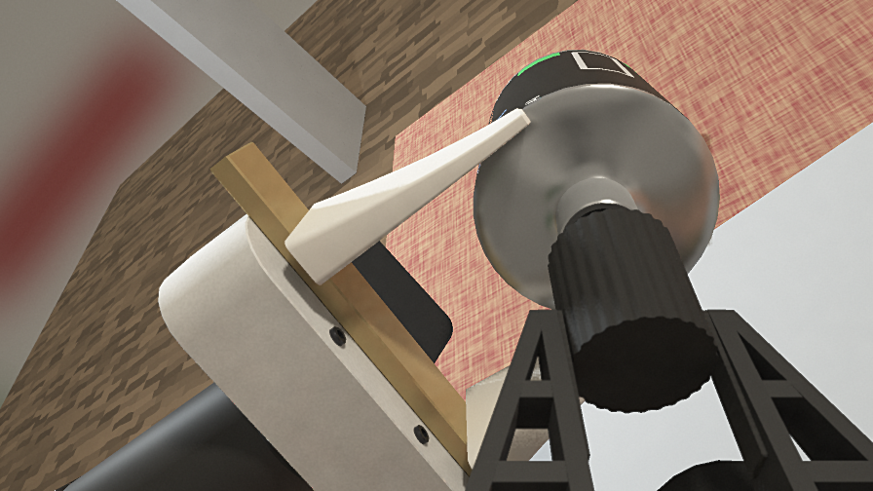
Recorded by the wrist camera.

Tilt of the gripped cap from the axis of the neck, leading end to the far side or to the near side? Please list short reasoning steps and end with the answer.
If it were straight, the gripped cap would be seen about 23° from end-on
It's seen about 43° from end-on
Its back end leans 43 - 23 = 20° to the far side, so its leading end points to the near side
Final answer: near side
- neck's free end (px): (603, 242)
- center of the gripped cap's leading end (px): (610, 257)
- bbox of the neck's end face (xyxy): [559, 200, 648, 282]
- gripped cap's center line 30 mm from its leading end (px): (642, 366)
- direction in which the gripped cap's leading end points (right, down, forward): [0.00, -0.64, 0.77]
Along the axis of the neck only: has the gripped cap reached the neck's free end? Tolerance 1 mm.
no
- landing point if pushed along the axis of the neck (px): (604, 239)
